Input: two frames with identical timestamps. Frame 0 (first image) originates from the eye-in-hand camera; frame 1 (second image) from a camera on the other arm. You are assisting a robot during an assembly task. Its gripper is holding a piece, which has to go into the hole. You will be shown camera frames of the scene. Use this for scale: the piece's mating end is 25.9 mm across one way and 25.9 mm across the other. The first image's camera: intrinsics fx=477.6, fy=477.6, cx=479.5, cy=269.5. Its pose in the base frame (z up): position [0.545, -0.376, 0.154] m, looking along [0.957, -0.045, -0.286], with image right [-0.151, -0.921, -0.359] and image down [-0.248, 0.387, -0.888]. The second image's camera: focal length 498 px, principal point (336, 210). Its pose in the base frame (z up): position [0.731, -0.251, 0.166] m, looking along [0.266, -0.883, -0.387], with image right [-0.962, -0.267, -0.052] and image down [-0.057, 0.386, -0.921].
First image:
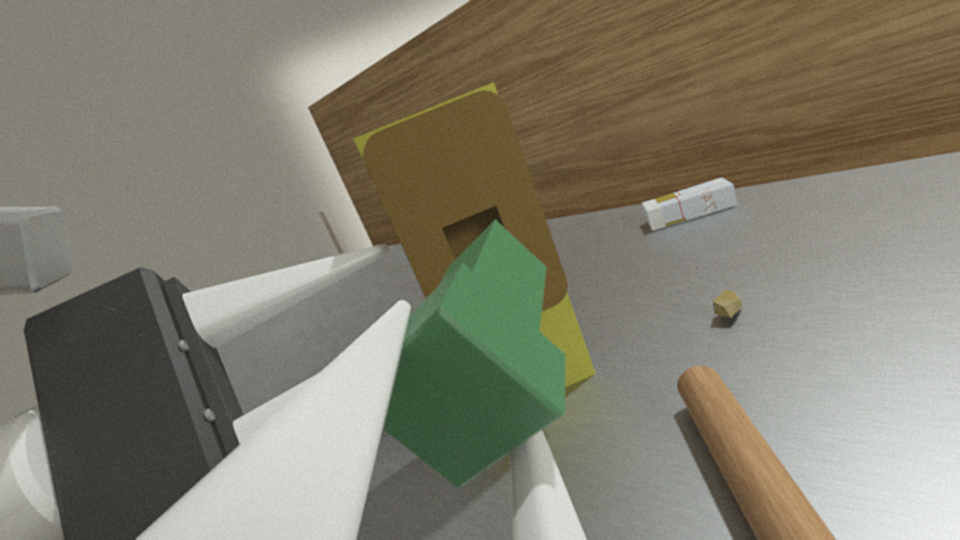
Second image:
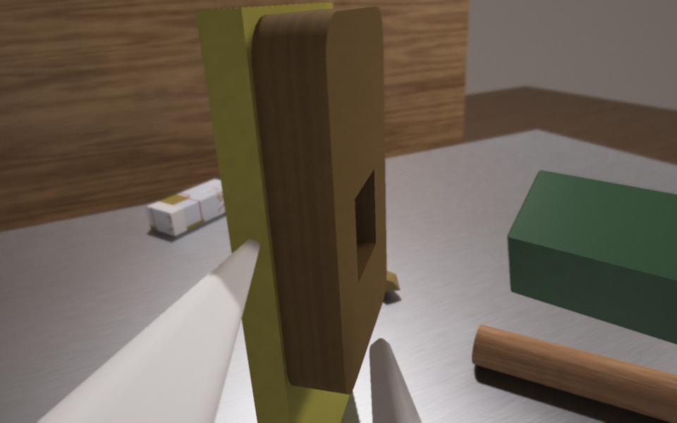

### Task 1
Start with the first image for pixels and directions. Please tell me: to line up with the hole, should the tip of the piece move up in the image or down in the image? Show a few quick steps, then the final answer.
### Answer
Tip at (497, 265), hole at (479, 243)
Gap along the axis ≈ 46.8 mm
Pushed straight in, it lands at (479, 241)
Its miss has a component of 1.4 px up in the image
Scale that way ≈ 2.08 px/mm
Offset = 1.4 / 2.08 = 0.7 mm
So: down
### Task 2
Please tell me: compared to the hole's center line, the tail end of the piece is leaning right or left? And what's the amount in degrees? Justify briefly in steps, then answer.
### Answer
Tip at (497, 265)
50 mm back along its center line: (473, 335)
If it were straight, that would be at (531, 308)
The difference has a component of 54.7 px left
At about 3.51 px/mm, that's 54.7 / 3.51 = 15.6 mm
Its tail end leans asin(15.6 / 50) = 18° that way, so its tip points right
So: left, 18 degrees
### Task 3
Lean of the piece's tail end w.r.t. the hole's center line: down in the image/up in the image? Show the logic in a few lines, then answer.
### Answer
Tip at (497, 265)
50 mm back along its center line: (473, 335)
If it were straight, that would be at (531, 308)
The difference has a component of 28.3 px down in the image
At about 3.35 px/mm, that's 28.3 / 3.35 = 8.4 mm
Its tail end leans asin(8.4 / 50) = 10° that way, so its tip points up in the image
So: down
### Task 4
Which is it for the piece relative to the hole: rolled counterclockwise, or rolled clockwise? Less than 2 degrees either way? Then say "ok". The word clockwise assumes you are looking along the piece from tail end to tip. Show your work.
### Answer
Across its tip, its midline runs from (473, 243) to (521, 287)
Matched to the hole, that would run from (485, 236) to (508, 293)
So it's rolled about 27° counterclockwise
So: counterclockwise
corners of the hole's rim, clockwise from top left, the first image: (441, 227), (496, 205), (516, 258), (463, 280)
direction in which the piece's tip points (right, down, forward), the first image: [0.17, -0.41, 0.90]
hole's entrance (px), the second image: (366, 223)
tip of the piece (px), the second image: (523, 231)
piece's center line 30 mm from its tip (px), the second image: (641, 261)
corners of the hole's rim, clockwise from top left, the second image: (374, 168), (376, 243), (358, 283), (354, 199)
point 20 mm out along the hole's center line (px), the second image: (430, 227)
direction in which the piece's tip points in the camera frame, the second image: [-0.81, -0.23, 0.54]
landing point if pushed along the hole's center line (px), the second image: (366, 221)
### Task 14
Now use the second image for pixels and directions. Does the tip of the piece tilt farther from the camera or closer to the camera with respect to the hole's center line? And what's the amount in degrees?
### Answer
farther, 18 degrees
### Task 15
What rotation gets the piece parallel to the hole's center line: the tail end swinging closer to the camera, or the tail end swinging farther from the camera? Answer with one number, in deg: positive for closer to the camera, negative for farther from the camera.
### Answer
-18
